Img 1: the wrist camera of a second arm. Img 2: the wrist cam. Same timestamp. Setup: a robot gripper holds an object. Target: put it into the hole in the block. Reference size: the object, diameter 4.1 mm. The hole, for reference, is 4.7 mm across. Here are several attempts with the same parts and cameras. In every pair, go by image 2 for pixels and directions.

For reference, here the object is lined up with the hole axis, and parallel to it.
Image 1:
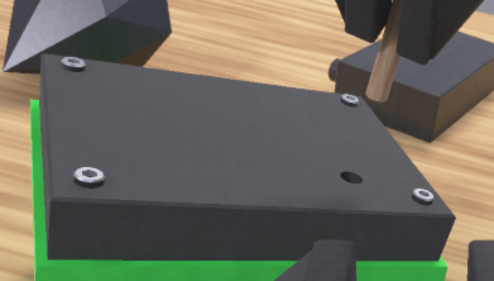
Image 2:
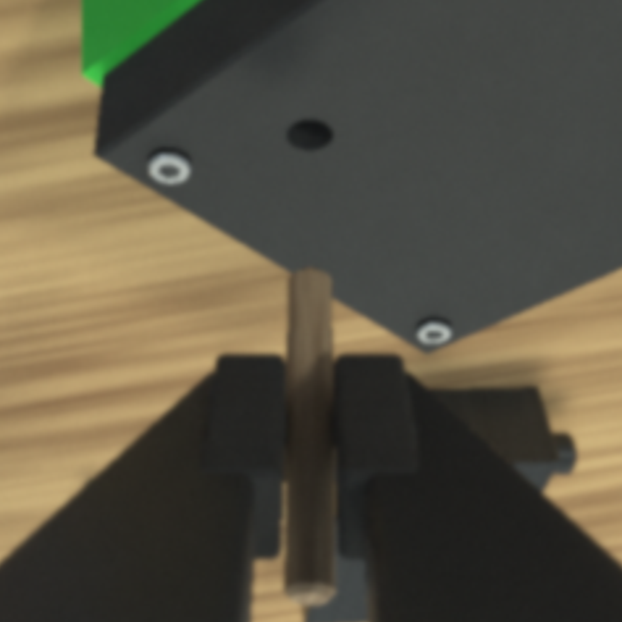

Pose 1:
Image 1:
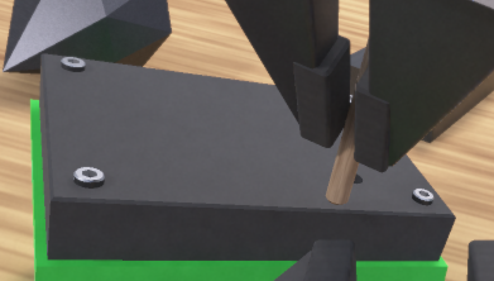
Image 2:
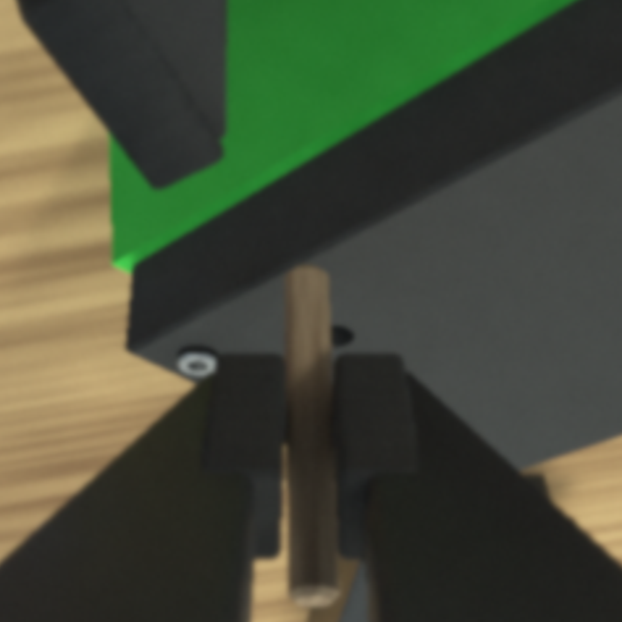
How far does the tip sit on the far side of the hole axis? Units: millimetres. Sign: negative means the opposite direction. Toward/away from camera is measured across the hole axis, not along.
-15.2

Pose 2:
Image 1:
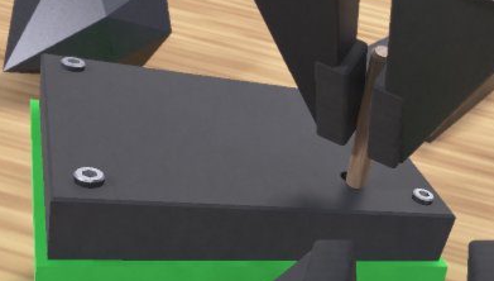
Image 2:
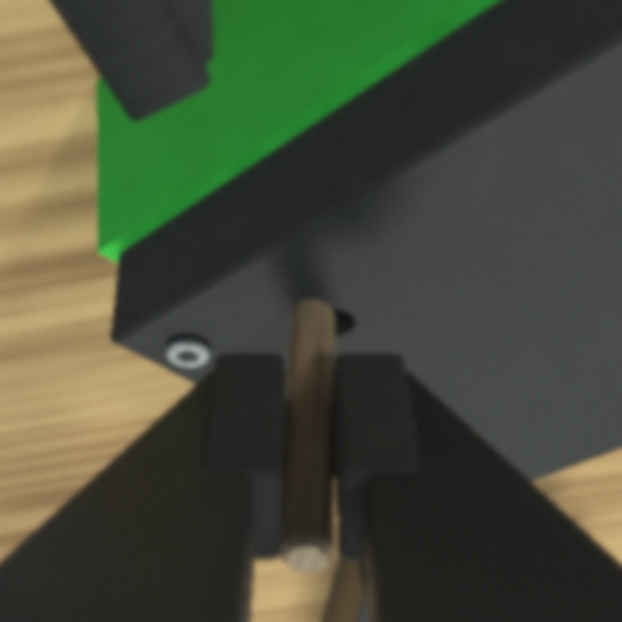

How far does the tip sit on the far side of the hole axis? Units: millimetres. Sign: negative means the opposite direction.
-2.5
